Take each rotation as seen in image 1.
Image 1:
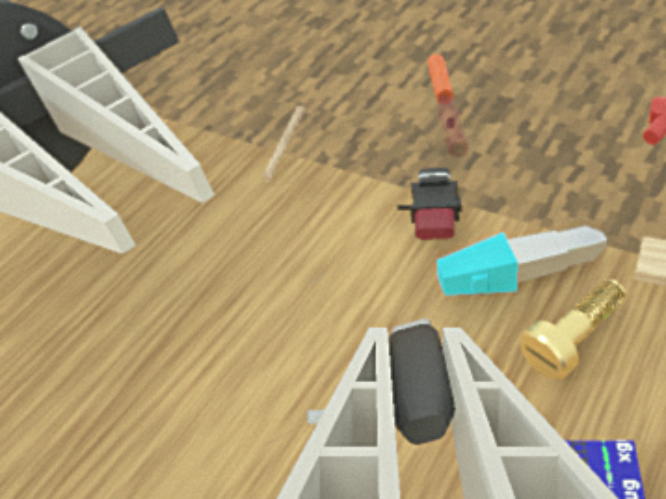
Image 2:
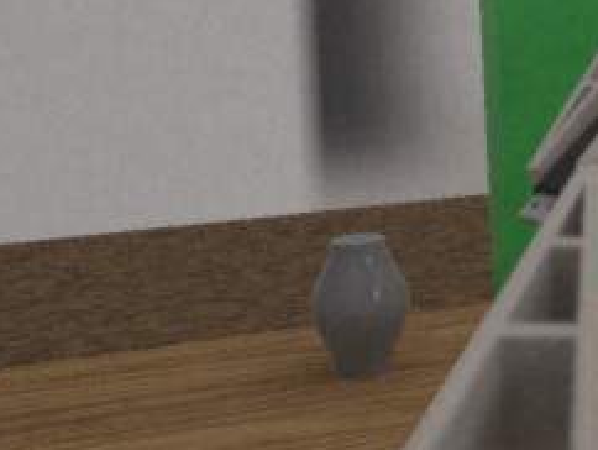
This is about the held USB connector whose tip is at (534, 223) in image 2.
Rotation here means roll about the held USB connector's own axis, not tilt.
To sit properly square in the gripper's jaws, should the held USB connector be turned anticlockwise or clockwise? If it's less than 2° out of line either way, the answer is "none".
Clockwise
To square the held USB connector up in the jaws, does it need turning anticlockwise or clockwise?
Clockwise
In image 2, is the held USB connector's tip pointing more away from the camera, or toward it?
Toward
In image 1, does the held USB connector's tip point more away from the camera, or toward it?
Away
